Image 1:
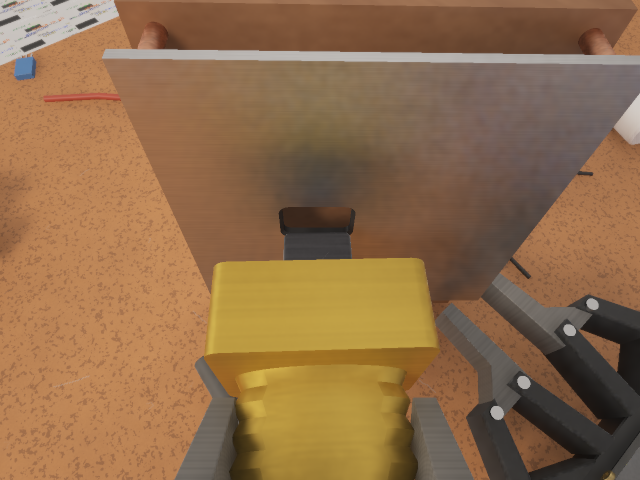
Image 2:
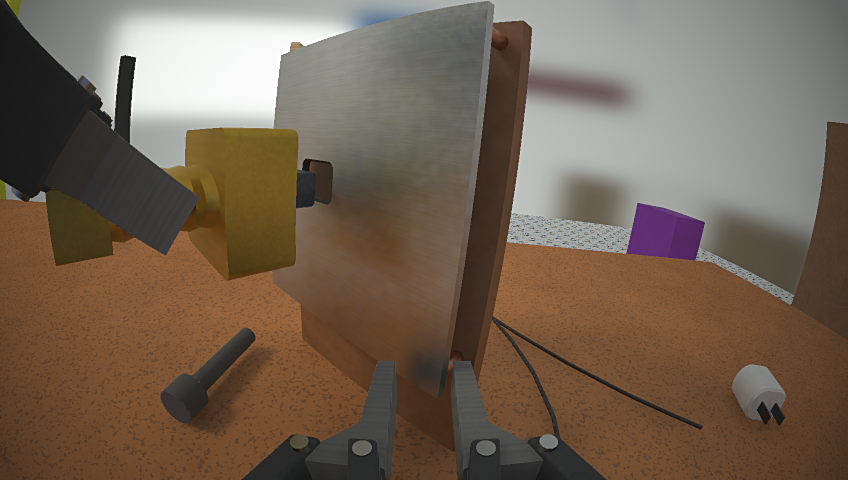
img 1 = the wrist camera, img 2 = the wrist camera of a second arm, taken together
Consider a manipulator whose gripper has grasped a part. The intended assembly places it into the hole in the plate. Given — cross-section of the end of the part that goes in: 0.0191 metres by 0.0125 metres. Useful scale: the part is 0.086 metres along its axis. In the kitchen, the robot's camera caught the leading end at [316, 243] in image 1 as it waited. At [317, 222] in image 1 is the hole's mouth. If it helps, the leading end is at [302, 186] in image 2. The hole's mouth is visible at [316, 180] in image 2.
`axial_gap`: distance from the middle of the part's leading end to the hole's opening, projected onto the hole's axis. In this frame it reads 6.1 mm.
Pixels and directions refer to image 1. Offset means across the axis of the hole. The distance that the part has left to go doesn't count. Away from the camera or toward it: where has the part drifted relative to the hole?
Away from it
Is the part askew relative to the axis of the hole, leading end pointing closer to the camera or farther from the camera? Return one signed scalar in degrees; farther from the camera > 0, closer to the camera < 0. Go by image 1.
0
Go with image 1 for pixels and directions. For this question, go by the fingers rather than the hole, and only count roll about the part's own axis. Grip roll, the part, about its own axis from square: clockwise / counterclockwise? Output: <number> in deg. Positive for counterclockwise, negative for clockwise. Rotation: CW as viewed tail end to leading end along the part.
-2
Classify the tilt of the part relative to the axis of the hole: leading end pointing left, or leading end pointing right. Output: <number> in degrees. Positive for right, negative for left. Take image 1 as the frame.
-1
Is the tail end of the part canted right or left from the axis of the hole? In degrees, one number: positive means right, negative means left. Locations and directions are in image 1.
+1
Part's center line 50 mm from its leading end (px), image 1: [323, 423]
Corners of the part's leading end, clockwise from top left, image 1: [285, 233], [348, 231], [345, 252], [287, 253]
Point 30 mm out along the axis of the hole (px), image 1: [317, 316]
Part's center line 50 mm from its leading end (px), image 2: [168, 198]
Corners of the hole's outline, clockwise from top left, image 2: [303, 160], [332, 164], [330, 203], [302, 194]
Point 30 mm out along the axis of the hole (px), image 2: [242, 185]
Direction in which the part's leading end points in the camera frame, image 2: [0.63, -0.15, 0.76]
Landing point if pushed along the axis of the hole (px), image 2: [315, 185]
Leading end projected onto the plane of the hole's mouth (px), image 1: [316, 226]
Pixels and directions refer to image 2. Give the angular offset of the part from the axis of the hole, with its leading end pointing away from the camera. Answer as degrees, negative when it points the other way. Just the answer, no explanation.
+1
